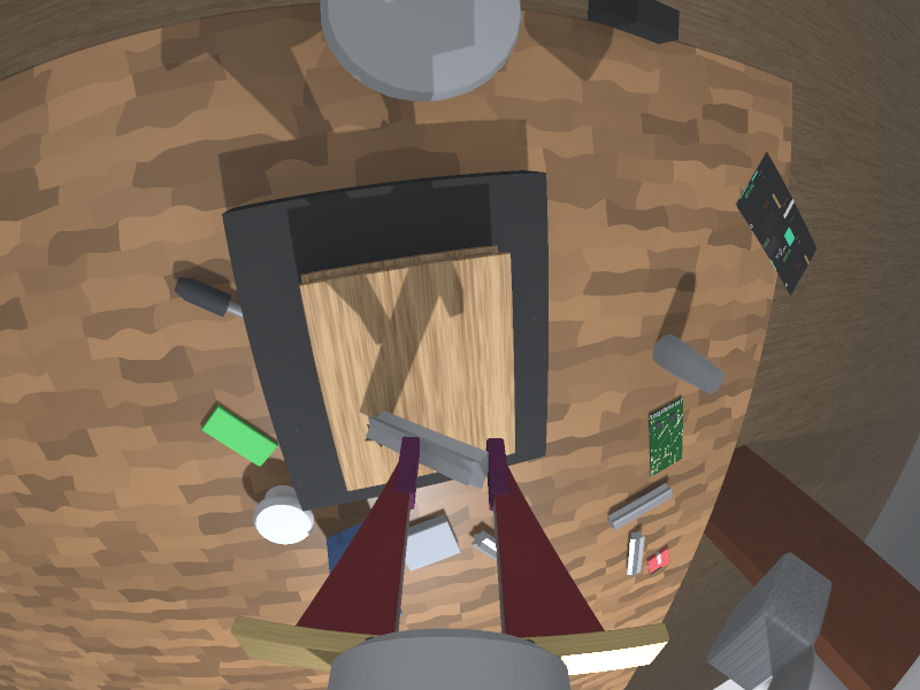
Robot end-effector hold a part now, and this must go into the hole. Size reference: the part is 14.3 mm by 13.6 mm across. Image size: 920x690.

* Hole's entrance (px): (379, 433)
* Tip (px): (377, 426)
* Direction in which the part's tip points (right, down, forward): [-0.72, -0.14, 0.68]
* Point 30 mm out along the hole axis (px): (389, 473)

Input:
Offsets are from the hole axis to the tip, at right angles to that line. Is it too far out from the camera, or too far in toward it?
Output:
Too far in toward the camera, 7.2 mm.

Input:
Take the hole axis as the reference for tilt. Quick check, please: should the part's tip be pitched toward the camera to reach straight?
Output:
Yes

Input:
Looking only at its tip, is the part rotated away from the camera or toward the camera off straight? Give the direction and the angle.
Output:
Away from the camera, 5°

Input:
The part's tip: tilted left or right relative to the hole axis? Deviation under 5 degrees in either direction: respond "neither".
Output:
Left

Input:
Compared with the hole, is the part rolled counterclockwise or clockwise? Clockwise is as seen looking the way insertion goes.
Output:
Clockwise
